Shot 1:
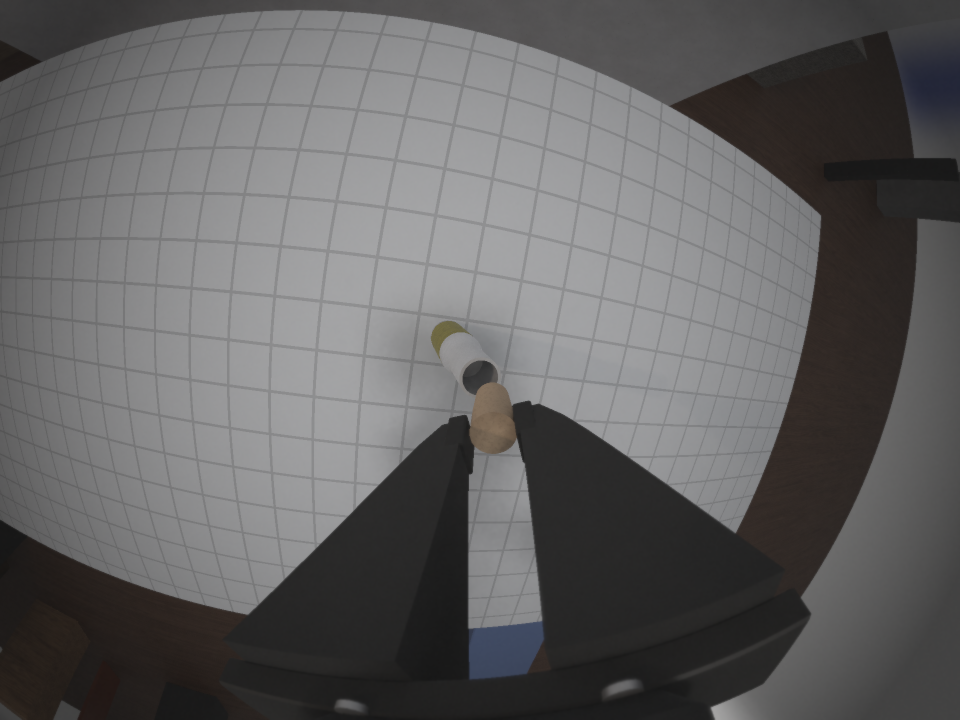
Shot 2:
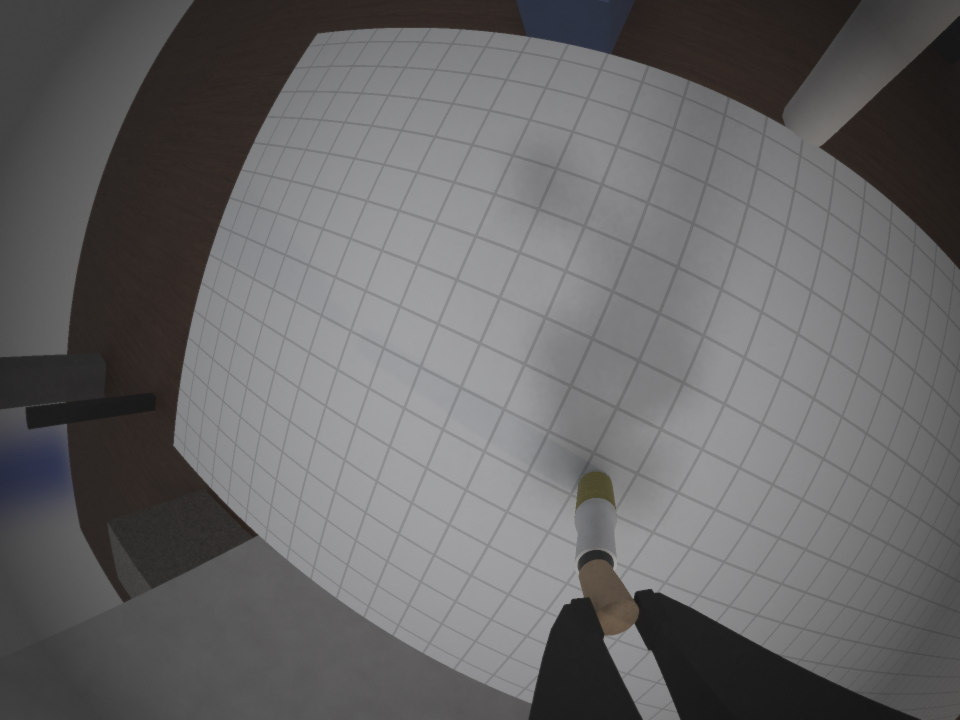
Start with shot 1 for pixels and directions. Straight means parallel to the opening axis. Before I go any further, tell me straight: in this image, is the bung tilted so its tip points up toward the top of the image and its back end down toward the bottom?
Yes

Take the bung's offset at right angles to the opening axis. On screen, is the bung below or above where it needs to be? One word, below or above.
below

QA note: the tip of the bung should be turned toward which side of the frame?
Left

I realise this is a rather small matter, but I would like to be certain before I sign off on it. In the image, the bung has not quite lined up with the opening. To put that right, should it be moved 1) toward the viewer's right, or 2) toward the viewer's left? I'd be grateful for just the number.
2

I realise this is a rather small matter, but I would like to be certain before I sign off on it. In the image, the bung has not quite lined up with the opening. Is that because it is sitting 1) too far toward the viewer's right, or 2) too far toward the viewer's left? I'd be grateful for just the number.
1

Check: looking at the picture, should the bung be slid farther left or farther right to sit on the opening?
Farther left
